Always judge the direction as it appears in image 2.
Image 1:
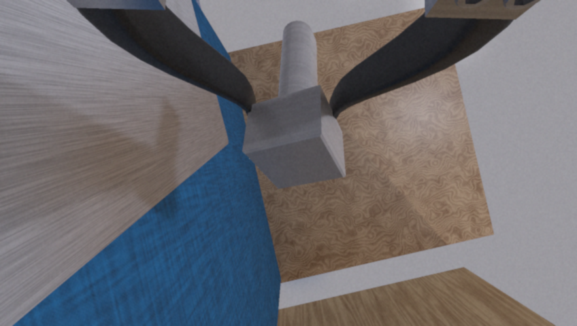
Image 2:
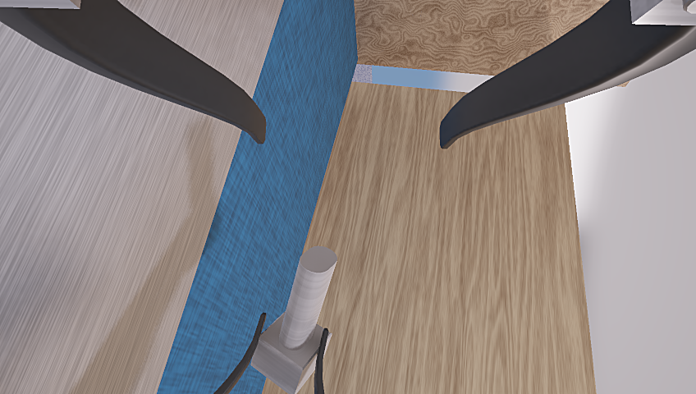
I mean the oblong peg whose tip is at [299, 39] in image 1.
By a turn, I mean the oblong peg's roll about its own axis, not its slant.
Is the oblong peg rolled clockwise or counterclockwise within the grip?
clockwise

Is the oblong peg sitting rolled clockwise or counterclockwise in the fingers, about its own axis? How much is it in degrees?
clockwise, 24.2°
